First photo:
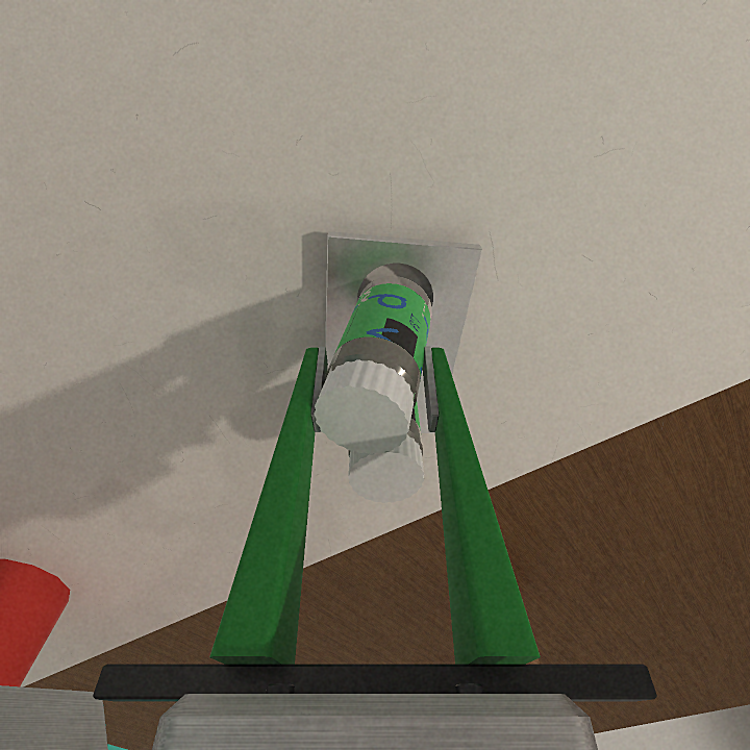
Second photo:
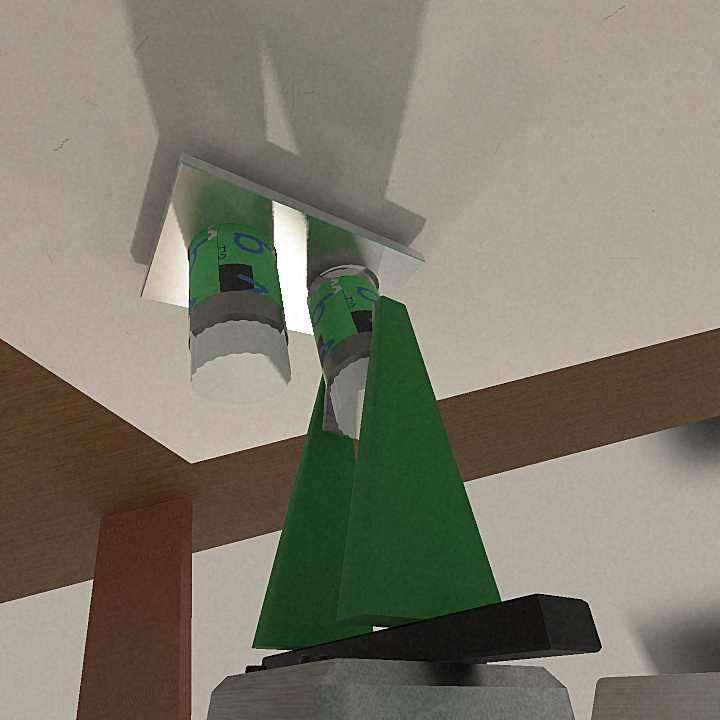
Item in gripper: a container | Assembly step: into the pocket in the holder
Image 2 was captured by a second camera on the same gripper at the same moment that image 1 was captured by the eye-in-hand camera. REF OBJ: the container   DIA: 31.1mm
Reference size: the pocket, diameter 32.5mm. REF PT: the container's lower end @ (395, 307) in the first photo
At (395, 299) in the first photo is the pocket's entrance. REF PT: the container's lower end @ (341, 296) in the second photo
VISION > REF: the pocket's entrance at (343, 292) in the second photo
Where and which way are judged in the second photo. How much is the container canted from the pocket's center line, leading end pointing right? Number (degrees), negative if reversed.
-3
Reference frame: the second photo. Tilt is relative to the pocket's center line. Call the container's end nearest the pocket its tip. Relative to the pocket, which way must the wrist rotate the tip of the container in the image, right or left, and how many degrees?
Right, 3 degrees
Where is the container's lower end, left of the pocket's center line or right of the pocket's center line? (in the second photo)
left
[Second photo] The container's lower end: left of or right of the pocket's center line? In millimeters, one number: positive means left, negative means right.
+1.6
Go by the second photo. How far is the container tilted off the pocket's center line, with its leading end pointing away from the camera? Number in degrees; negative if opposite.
+12
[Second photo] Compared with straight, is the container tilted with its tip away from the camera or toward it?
It's tilted with its tip away from the camera.
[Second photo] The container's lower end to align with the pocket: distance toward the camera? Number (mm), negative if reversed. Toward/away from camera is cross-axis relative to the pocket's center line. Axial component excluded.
-1.2
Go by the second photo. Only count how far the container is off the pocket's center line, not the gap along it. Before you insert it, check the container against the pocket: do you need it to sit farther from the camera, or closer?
Farther
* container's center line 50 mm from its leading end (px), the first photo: (371, 385)
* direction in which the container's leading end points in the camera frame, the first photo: [0.19, -0.64, 0.74]
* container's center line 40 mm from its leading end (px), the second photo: (362, 356)
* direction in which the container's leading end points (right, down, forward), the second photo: [-0.23, -0.68, 0.70]
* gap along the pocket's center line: 3.1 mm
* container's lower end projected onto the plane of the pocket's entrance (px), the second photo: (340, 291)
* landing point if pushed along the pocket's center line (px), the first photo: (395, 304)
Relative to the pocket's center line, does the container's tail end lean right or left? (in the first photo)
left
